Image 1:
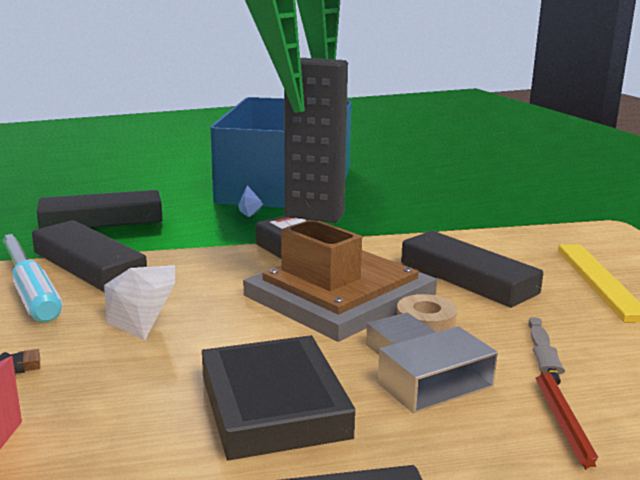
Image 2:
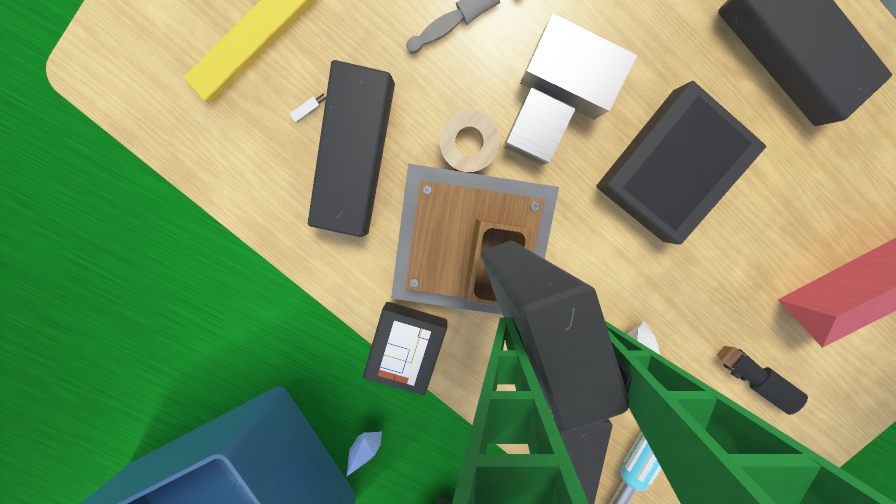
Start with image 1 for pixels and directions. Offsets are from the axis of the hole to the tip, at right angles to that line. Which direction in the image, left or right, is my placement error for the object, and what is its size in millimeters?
Left, 4.7 mm

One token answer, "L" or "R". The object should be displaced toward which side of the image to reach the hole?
R

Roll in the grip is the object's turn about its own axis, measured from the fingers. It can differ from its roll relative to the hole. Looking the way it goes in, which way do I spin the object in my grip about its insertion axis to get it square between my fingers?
Clockwise

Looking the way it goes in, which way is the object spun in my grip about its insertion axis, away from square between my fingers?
Counterclockwise

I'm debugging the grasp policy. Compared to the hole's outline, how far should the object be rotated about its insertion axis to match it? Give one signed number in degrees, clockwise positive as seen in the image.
28.8°

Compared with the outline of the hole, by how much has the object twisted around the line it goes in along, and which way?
Anticlockwise, 28.8°.
